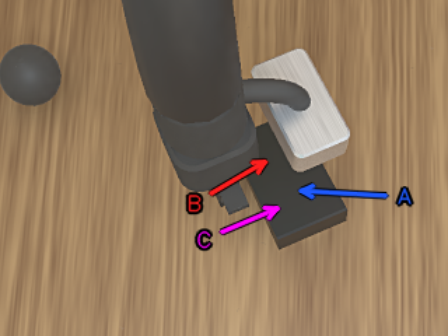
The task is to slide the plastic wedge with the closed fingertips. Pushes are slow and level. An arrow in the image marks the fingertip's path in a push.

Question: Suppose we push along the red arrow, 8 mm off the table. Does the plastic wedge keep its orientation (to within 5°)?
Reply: No
